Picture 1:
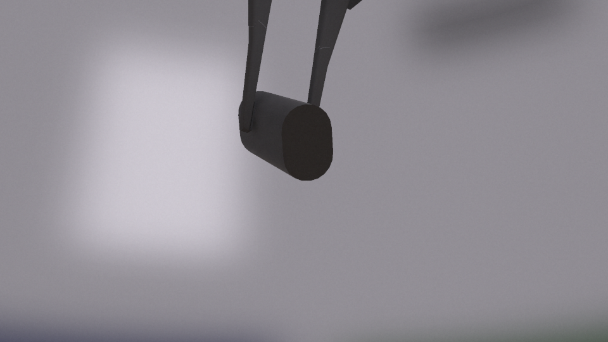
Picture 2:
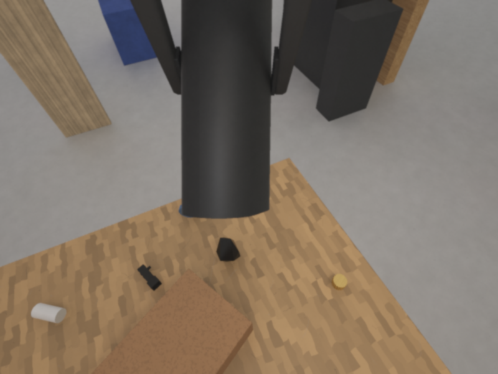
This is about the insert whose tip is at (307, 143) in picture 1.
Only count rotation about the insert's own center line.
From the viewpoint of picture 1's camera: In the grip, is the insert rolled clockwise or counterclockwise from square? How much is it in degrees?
23° counterclockwise
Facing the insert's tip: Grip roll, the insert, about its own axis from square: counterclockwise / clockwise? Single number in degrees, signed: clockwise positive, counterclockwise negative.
-23
